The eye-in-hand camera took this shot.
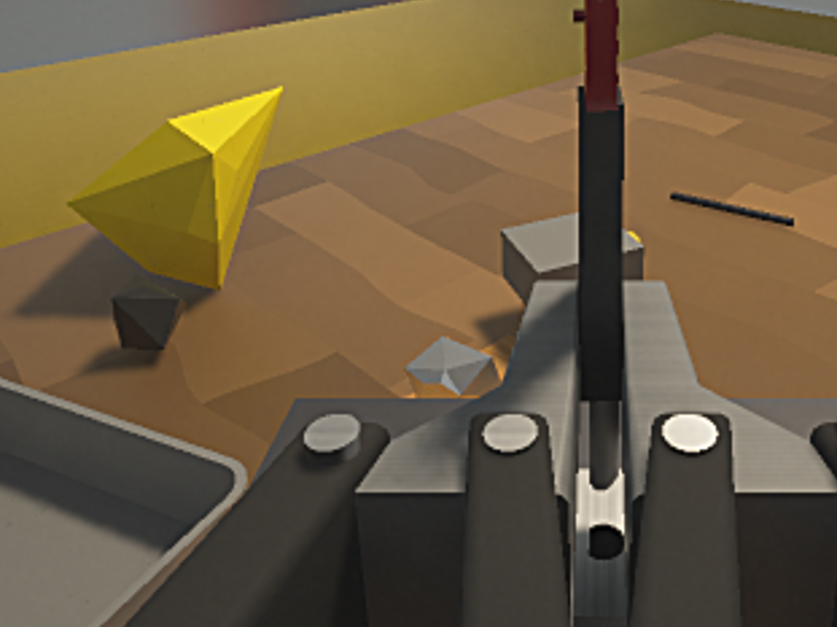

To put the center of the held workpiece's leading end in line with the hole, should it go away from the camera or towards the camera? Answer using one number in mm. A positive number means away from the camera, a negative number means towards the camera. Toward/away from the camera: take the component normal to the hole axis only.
-3.6
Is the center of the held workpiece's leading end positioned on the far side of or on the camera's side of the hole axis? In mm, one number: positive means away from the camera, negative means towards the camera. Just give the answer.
3.6
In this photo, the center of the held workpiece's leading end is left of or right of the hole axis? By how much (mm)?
left, 0.4 mm
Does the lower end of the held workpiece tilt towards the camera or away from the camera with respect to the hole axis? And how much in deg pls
0 degrees
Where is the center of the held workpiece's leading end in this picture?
(600, 481)
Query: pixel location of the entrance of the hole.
(603, 541)
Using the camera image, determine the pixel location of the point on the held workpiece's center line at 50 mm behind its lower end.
(600, 99)
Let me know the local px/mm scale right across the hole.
8.2
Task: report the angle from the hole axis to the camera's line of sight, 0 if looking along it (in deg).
45 degrees
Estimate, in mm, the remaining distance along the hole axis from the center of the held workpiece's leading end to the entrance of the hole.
5.8 mm
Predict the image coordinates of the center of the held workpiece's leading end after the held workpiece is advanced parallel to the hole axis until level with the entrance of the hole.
(600, 518)
